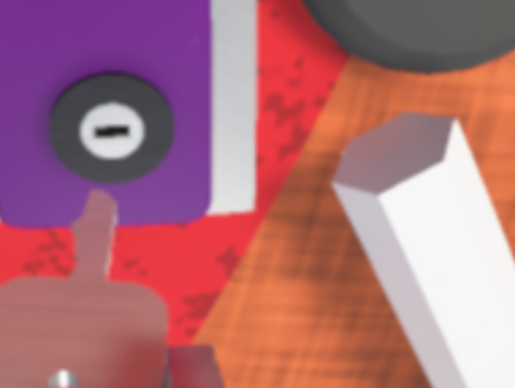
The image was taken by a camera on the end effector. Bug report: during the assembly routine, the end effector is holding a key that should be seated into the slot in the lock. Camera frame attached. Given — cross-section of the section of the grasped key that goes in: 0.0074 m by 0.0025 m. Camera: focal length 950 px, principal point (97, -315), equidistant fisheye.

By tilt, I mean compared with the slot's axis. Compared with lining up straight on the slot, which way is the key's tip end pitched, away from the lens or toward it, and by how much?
Toward the lens, 9°
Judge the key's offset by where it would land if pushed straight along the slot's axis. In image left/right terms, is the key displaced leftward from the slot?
Yes
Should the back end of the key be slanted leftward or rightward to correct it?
It should be slanted rightward.
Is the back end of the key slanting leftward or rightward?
It slants leftward.
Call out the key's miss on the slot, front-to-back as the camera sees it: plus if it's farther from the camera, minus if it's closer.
-4.9 mm
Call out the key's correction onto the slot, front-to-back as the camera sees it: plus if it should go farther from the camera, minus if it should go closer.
+4.9 mm
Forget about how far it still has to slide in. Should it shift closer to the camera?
No
